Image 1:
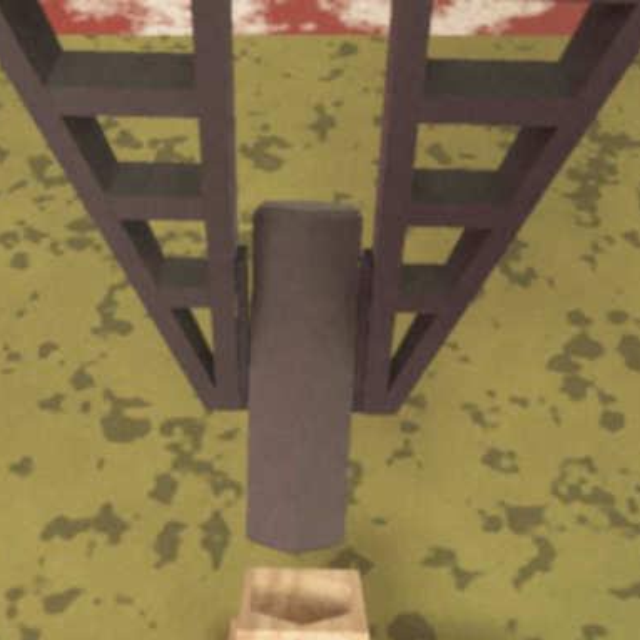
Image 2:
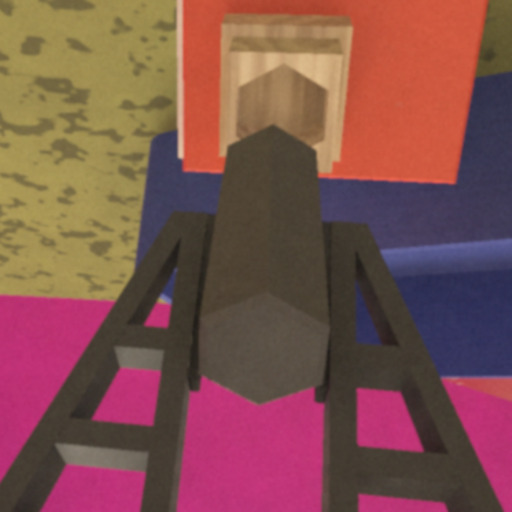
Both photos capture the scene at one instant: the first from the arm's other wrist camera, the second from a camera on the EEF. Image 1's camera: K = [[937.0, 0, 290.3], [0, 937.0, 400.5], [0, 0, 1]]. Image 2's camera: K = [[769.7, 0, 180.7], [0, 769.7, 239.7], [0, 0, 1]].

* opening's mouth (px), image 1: (301, 598)
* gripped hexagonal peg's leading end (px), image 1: (295, 533)
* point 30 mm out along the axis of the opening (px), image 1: (307, 402)
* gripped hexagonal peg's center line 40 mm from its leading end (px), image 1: (306, 248)
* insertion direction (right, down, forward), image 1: [-0.02, 0.97, 0.25]
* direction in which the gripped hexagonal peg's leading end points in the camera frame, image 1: [-0.04, 0.95, 0.29]
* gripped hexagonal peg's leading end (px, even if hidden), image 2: (270, 168)
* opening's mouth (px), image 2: (281, 114)
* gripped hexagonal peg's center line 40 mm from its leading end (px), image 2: (263, 325)
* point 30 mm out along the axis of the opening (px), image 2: (277, 189)
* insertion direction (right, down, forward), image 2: [0.13, -0.48, 0.87]
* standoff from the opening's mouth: 12.2 mm
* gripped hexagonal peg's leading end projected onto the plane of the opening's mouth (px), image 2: (272, 139)
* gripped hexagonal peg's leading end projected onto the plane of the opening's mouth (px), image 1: (293, 612)

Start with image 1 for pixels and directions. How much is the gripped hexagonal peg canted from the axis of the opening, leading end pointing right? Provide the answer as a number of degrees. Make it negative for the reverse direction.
-1

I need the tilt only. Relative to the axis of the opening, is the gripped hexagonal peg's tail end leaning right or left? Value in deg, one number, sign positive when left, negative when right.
-1

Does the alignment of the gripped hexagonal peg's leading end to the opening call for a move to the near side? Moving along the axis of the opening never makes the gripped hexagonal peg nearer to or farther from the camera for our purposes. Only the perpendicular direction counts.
no

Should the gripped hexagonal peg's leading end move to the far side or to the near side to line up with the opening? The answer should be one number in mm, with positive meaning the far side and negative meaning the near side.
4.6

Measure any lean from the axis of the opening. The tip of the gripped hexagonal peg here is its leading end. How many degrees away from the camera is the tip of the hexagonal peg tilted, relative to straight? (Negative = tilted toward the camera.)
3°

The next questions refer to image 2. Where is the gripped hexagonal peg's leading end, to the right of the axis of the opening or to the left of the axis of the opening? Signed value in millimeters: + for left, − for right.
1.2

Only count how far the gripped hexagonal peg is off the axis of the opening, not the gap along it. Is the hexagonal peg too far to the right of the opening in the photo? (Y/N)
N

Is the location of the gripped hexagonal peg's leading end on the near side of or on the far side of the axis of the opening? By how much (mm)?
far side, 4.6 mm

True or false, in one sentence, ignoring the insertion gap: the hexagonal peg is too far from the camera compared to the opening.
True, it is too far from the camera.
